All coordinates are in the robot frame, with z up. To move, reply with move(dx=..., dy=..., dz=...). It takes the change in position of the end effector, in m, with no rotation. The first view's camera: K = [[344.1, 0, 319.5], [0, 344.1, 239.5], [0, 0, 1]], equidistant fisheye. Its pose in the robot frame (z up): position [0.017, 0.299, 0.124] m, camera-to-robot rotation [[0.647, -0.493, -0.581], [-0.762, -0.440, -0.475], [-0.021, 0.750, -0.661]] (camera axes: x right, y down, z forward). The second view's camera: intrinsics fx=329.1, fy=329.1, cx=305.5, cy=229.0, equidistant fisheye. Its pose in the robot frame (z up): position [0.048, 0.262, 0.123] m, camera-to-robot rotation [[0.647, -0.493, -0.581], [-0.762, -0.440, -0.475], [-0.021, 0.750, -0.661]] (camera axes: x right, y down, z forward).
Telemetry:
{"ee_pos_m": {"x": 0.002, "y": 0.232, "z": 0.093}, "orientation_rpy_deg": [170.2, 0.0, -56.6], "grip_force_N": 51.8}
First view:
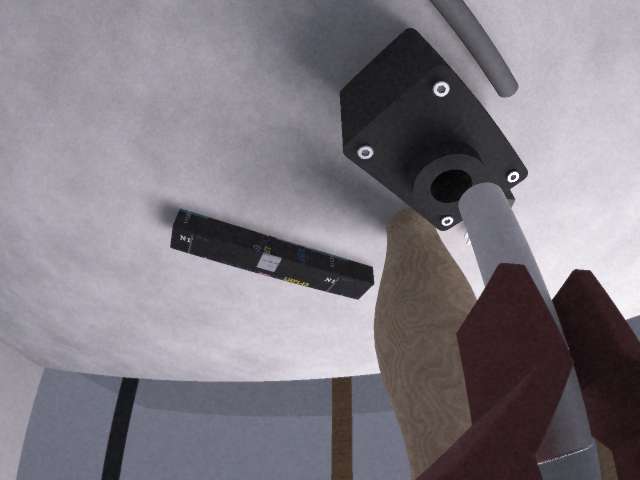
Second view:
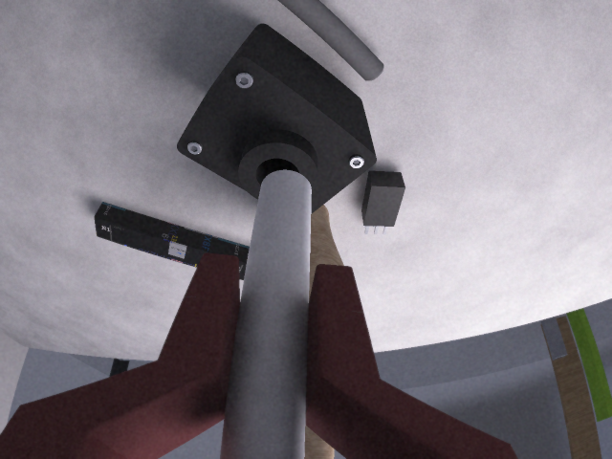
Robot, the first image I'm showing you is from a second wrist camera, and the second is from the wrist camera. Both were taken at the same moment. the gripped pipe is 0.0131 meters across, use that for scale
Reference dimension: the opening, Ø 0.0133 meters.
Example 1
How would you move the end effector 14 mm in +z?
move(dx=0.000, dy=0.000, dz=0.014)
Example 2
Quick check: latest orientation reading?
[170.2, 0.0, -56.6]
